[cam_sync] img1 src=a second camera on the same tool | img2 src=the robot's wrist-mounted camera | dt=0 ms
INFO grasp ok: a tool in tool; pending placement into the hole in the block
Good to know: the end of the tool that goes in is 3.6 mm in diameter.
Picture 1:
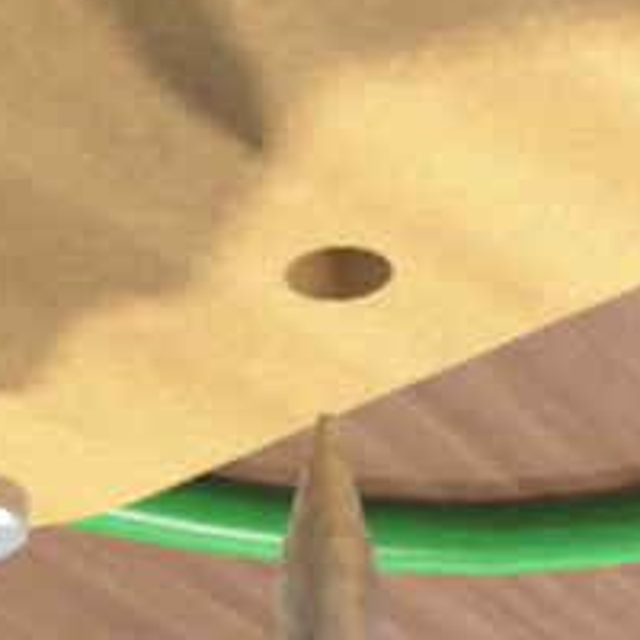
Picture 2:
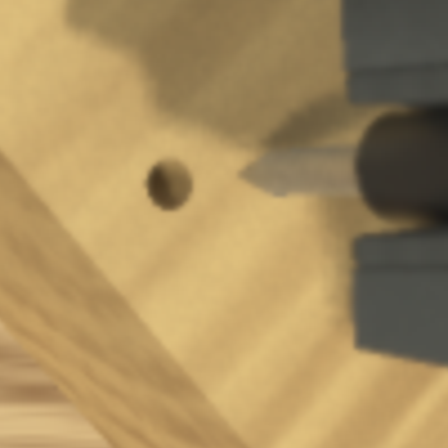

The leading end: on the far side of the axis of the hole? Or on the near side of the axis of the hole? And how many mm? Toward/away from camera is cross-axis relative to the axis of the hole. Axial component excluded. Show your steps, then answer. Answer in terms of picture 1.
Picture 1: leading end at [325, 415], hole at [338, 274]
Picture 2: leading end at [239, 174], hole at [169, 184]
Let g be the gap along the axis, d the offset away from picture 1's camera, and s the offset to the right in picture 1
s ≈ -0.6 mm
In picture 1 it looks 4.9 mm out along the axis: 0.88 g + 0.47 d = 4.9
In picture 2 it looks 5.7 mm out along the axis: 0.49 g - 0.87 d + 0.01 s = 5.7
Solving: g = 7.0 mm, d = -2.6 mm
Answer: near side, 2.6 mm
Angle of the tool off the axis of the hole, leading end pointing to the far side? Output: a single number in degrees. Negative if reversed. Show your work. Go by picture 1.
If it were straight, the tool would be seen about 65° from end-on
It's seen about 65° from end-on
Its back end leans 65 - 65 = 0°
Answer: 0
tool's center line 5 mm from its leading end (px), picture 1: [326, 555]
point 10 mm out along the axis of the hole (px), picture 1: [341, 528]
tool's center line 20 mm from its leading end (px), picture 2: [388, 168]
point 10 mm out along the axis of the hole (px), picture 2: [231, 182]
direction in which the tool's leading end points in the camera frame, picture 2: [-0.54, -0.03, 0.84]
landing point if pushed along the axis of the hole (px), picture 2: [196, 176]
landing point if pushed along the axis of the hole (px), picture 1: [324, 241]
